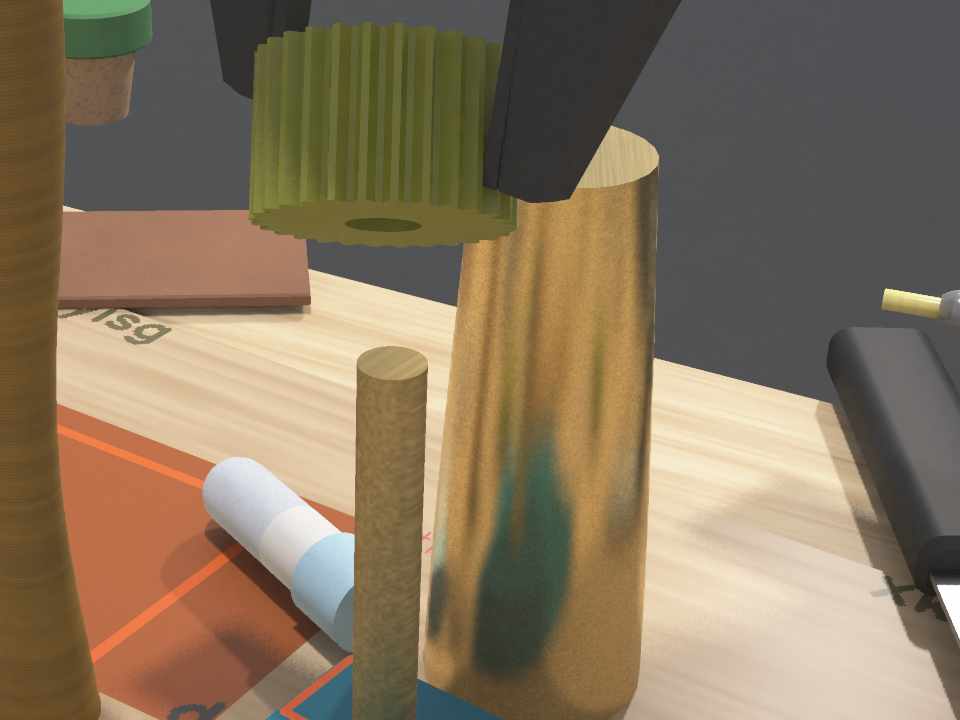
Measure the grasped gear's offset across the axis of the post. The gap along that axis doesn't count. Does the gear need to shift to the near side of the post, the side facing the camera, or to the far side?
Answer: far
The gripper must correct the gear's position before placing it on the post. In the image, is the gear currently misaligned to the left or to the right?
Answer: To the left
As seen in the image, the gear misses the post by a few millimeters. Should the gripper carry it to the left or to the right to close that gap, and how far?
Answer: To the right, 2 mm
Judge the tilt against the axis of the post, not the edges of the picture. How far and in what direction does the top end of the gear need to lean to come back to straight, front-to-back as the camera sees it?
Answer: 34° toward the camera
